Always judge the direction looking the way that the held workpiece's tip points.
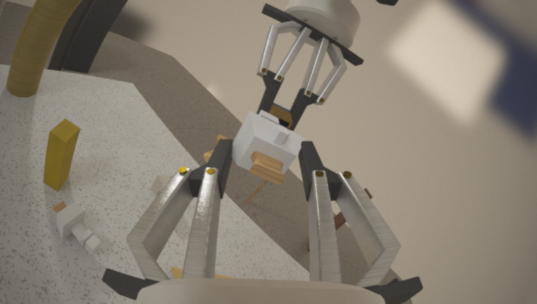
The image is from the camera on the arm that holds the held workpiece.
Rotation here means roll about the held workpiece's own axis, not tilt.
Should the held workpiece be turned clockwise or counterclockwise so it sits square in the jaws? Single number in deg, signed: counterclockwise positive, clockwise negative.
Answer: 27.6
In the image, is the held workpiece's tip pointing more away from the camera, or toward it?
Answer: Away
